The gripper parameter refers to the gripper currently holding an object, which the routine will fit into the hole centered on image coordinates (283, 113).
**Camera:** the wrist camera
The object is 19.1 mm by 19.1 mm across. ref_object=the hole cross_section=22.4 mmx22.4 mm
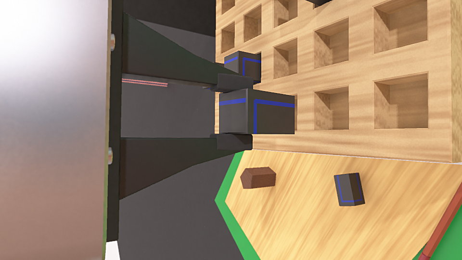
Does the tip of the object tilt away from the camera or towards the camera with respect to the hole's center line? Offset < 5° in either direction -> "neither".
away

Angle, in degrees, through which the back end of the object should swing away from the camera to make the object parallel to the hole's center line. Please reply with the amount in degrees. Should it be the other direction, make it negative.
9

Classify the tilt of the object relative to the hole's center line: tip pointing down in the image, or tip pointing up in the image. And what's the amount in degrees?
1° down

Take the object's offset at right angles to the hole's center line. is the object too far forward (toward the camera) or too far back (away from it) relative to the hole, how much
too far forward, 26.5 mm

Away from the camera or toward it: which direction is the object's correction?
Away from the camera.

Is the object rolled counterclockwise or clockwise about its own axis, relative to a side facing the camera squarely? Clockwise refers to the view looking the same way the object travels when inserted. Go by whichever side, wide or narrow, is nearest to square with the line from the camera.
counterclockwise

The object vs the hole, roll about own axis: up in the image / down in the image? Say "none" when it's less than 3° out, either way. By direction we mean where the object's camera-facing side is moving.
none
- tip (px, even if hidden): (280, 116)
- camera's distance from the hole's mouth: 18.5 cm
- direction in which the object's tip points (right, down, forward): [0.75, 0.02, 0.66]
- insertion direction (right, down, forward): [0.84, 0.02, 0.54]
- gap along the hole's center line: 27.4 mm
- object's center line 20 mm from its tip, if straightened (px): (249, 114)
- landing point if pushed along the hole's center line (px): (315, 118)
